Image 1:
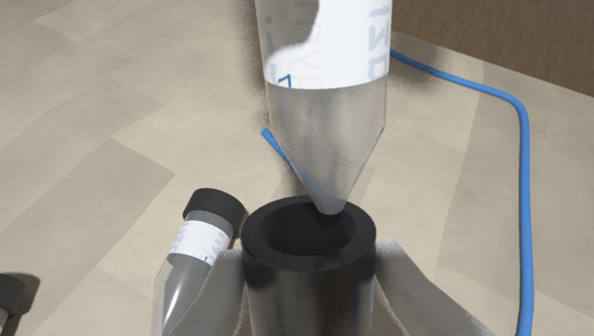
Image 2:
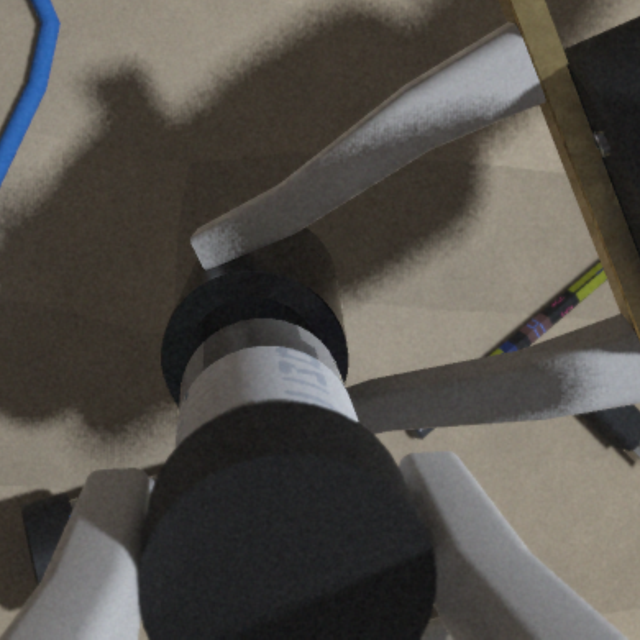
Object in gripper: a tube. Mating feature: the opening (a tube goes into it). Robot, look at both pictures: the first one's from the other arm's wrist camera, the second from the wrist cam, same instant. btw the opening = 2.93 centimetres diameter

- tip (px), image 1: (330, 207)
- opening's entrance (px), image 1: (307, 225)
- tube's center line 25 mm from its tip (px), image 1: (327, 125)
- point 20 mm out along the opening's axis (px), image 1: (305, 165)
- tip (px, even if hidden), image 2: (254, 343)
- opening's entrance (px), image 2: (254, 361)
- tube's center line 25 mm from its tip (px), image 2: (261, 393)
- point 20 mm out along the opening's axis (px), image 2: (248, 401)
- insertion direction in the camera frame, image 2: [0.06, -0.25, 0.97]
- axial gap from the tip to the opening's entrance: 0.81 cm
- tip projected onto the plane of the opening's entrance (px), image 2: (256, 329)
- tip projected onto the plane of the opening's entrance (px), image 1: (330, 231)
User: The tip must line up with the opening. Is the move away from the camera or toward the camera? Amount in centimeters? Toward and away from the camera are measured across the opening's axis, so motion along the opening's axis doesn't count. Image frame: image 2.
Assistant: 0.74 cm away
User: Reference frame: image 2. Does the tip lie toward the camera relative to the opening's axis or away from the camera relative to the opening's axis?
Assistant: toward
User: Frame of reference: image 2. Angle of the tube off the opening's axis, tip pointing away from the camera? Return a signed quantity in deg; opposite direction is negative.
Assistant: 1
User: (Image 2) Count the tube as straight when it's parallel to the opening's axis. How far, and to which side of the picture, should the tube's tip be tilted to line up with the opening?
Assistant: 6° to the right
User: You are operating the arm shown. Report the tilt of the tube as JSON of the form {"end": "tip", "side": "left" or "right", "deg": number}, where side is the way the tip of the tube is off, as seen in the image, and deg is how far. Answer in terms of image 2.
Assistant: {"end": "tip", "side": "left", "deg": 6}
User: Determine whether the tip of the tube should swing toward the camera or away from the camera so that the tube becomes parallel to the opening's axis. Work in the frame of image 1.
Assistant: toward
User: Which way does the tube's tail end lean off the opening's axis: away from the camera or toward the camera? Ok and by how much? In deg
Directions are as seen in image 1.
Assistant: 6 deg toward
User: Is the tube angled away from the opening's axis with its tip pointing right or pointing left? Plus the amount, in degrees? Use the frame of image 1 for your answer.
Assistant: 2 deg right
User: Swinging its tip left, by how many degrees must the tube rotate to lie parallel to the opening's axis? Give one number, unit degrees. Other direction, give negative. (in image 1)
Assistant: 2
